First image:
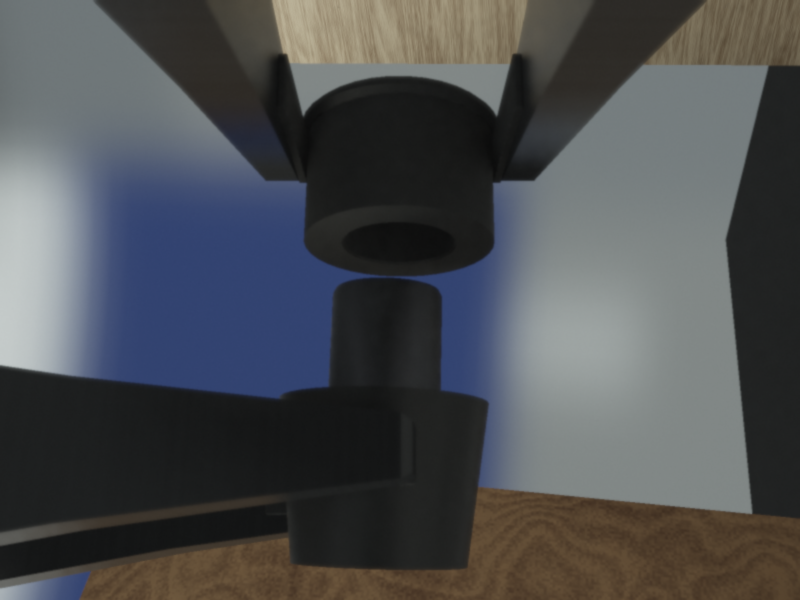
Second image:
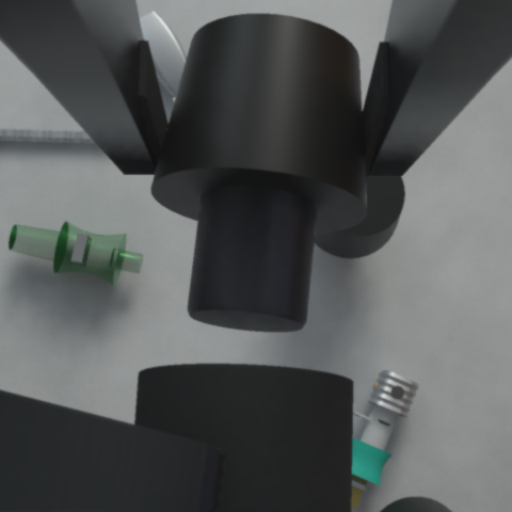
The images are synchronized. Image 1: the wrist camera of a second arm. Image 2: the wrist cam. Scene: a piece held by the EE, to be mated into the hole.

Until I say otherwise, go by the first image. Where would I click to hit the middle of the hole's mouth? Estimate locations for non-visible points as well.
(399, 244)
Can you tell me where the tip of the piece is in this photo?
(387, 291)
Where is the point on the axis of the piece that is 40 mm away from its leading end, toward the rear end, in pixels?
(380, 523)
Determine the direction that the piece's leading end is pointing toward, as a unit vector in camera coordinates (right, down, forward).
[0.03, -0.97, 0.25]
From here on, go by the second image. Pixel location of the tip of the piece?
(246, 321)
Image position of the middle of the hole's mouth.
(246, 379)
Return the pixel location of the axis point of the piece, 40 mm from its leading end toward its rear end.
(271, 91)
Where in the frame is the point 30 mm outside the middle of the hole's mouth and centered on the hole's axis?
(254, 202)
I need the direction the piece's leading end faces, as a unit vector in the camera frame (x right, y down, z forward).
[-0.10, 0.97, -0.21]
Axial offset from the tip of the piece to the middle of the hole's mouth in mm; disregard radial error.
9.1 mm
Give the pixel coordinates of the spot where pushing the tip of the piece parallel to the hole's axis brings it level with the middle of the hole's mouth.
(243, 377)
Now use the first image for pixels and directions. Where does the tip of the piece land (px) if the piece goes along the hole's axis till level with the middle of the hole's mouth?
(388, 244)
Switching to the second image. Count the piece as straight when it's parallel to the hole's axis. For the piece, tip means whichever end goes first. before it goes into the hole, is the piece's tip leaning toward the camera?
no
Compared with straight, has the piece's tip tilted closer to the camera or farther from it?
Farther from the camera.
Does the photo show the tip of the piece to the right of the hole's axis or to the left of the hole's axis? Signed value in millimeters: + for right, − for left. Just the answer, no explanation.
-0.4
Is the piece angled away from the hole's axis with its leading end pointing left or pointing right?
left
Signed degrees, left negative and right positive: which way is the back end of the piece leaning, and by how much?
+4°
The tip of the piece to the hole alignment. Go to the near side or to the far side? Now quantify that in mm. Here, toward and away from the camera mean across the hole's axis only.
far side, 1.9 mm
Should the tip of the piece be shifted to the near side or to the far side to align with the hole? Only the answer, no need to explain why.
far side
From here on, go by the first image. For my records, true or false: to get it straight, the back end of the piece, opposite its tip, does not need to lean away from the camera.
True
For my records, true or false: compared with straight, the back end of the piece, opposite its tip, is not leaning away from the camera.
False
